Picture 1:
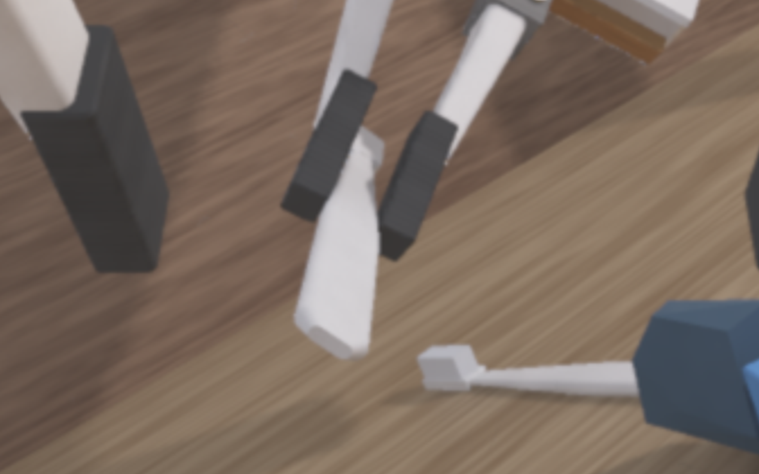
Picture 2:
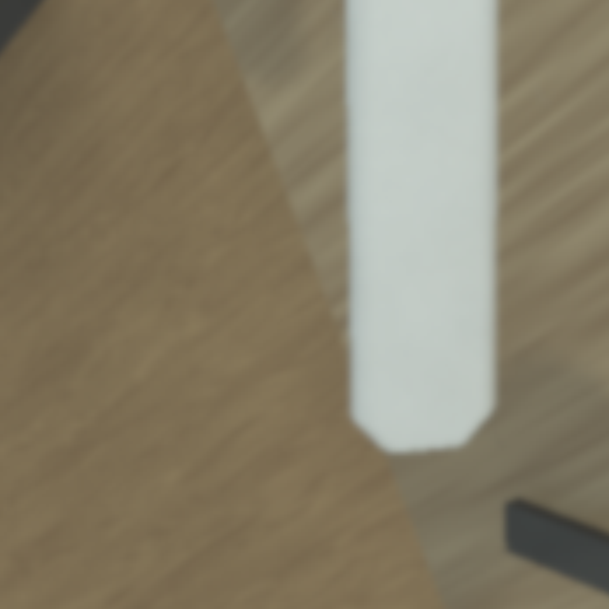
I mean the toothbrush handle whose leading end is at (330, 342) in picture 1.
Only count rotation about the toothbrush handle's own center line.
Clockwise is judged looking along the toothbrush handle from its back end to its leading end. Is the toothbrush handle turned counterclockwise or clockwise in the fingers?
counterclockwise
